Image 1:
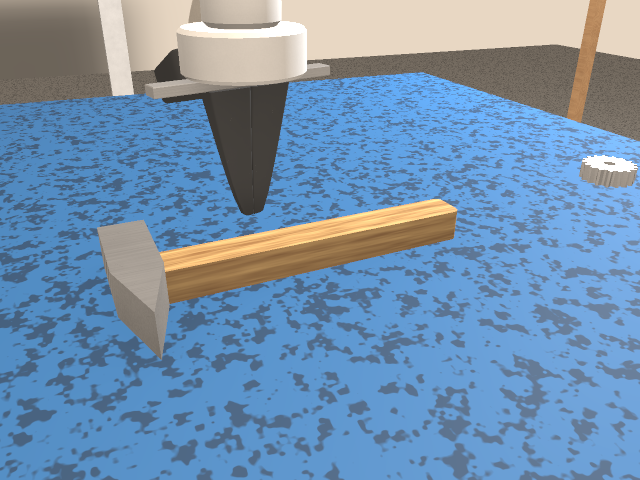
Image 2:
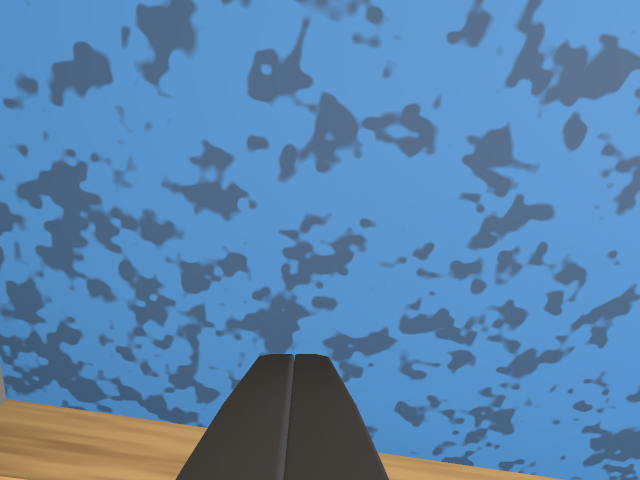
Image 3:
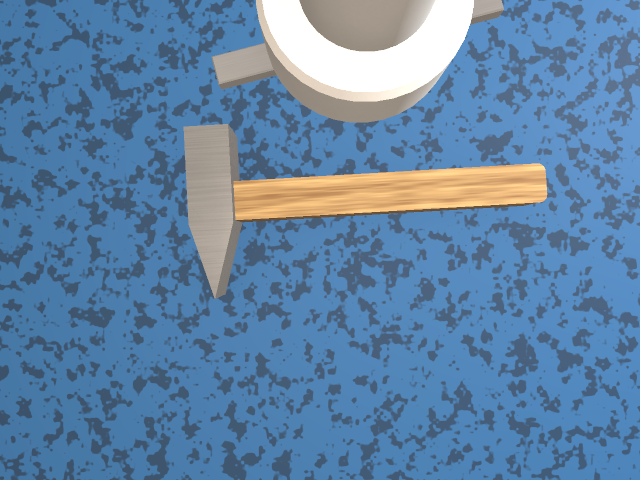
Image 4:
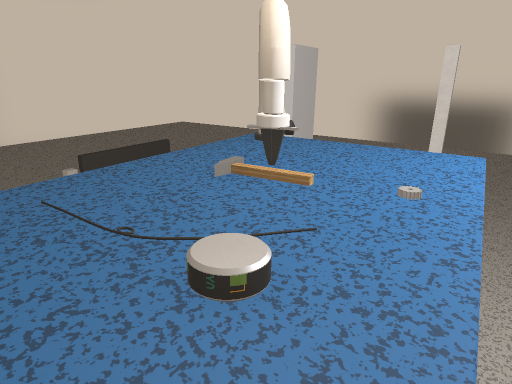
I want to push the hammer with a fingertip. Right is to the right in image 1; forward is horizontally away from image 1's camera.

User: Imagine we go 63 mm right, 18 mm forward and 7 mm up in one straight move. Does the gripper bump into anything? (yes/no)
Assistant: no
